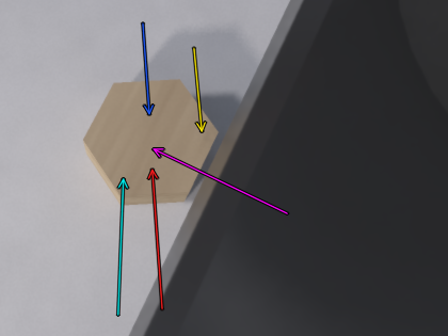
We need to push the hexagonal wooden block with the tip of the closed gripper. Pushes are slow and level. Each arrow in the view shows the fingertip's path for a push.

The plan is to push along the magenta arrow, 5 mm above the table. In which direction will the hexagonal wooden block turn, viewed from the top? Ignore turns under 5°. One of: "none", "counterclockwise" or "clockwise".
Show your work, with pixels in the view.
The push goes from [287, 213] to [153, 149].
In the view, it goes mostly left.
The center of mass is at [149, 143].
The push's line passes through the center of mass.
Pushing left, through the center of mass, slides it with almost no turn.
Answer: none
